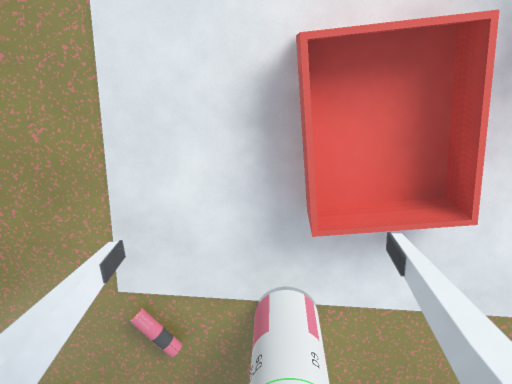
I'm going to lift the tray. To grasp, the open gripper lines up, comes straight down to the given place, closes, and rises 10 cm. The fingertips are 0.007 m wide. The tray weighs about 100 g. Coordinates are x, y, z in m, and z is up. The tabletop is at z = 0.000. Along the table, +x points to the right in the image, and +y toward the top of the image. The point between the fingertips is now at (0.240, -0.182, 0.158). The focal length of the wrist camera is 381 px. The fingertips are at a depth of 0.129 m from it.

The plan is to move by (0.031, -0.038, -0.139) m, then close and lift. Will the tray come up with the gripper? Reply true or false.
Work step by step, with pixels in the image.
Open fingertips: (244, 203) and (370, 198)
Their height above the table: 0.019 m
Way in: clear.
The fingers overlap it by 0.024 m from their tips.
Width at the pads: 0.003 m
Once gripped, the pads press on it head-on.
Weight: about 100 g
Center of mass: (383, 127), 0.069 m horizontally from the middle of where it's gripped
The pads can hold that.
Answer: true
